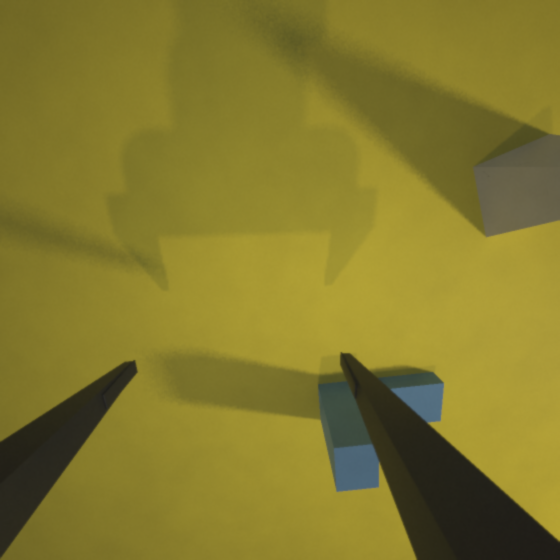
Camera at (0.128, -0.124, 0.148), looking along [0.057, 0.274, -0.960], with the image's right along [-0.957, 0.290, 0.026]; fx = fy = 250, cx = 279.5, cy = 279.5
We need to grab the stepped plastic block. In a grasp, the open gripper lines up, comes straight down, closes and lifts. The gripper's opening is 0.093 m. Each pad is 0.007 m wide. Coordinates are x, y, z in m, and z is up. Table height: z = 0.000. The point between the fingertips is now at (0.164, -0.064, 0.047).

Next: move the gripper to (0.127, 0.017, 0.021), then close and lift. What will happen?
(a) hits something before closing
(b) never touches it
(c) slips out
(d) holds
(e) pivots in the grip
d

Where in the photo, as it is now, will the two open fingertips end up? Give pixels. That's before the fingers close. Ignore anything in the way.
(268, 430) and (413, 423)

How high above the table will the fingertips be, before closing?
0.021 m

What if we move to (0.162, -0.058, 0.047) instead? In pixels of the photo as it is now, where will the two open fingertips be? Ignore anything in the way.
(145, 376) and (345, 368)

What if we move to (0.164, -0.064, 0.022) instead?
(160, 338) and (328, 332)
